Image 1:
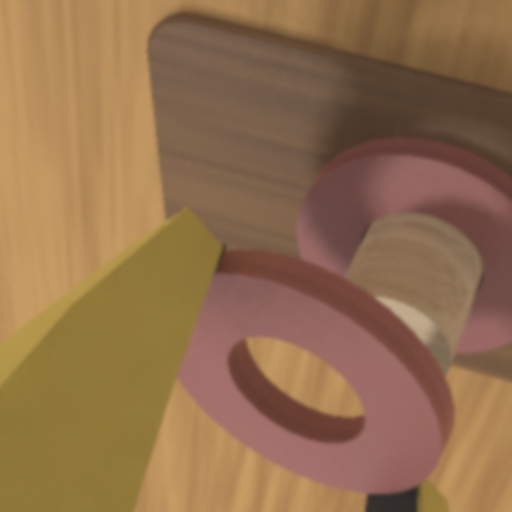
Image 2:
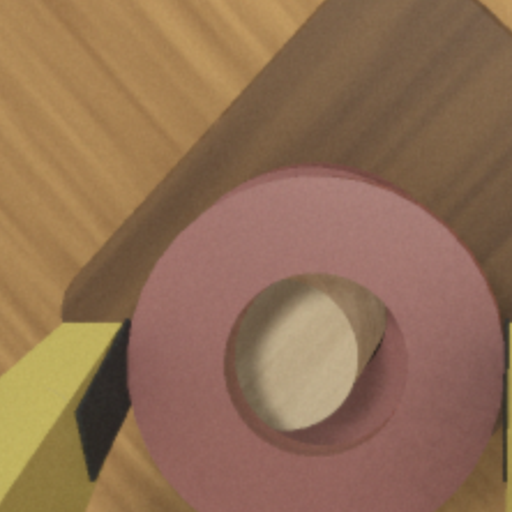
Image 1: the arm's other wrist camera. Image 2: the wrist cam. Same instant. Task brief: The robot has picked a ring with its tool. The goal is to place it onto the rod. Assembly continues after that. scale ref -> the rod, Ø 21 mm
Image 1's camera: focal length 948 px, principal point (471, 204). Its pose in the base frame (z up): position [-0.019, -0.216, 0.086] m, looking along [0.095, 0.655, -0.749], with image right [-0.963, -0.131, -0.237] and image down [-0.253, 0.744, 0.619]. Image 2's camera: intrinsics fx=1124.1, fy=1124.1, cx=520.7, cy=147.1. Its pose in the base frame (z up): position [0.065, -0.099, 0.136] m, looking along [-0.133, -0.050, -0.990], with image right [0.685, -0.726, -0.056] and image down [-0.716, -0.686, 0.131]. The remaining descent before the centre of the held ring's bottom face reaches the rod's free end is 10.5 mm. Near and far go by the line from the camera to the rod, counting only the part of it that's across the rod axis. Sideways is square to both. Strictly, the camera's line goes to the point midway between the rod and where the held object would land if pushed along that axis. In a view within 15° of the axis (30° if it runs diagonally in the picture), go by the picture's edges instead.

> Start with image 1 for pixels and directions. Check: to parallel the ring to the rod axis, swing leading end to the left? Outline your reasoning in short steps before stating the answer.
Leading end at (313, 365)
10 mm back along its center line: (278, 418)
If it were straight, that would be at (286, 419)
The difference has a component of 8.5 px to the left
At about 7.27 px/mm, that's 8.5 / 7.27 = 1.2 mm
Its rear end leans asin(1.2 / 10) = 7° that way, so its leading end points to the right
Answer: yes
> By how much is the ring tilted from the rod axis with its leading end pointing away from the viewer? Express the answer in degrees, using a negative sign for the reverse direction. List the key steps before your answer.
Leading end at (313, 365)
10 mm back along its center line: (278, 418)
If it were straight, that would be at (286, 419)
The difference has a component of 3.0 px away from the viewer
At about 4.06 px/mm, that's 3.0 / 4.06 = 0.7 mm
Its rear end leans asin(0.7 / 10) = 4° that way, so its leading end points toward the viewer
Answer: -4
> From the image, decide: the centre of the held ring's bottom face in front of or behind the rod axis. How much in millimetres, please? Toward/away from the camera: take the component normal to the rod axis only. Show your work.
Image 1: leading end at (313, 365), rod at (386, 345)
Image 2: leading end at (323, 356), rod at (280, 354)
Let g be the gap along the axis, d the offset away from image 1's camera, and s the offset to the right in image 1
s ≈ -8.8 mm
In image 1 it looks 6.7 mm out along the axis: 0.78 g + 0.63 d + 0.02 s = 6.7
In image 2 it looks 4.2 mm across the axis (right is positive): -0.96 d - 0.27 s = 4.2
Solving: g = 10.4 mm, d = -1.9 mm
Answer: in front, 1.9 mm
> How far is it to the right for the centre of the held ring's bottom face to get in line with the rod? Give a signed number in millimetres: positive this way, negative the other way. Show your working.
Leading end at (313, 365), rod at (386, 345)
Gap along the axis ≈ 10.5 mm
Pushed straight on, it lands at (337, 315)
Its miss has a component of 56.8 px to the left
Scale that way ≈ 6.47 px/mm
Offset = 56.8 / 6.47 = 8.8 mm
Answer: 8.8
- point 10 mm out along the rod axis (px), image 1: (365, 394)
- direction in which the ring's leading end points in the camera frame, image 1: [0.37, -0.61, 0.70]
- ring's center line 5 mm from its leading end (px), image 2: (316, 364)
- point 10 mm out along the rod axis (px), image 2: (258, 379)
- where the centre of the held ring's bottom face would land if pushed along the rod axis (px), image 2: (341, 331)
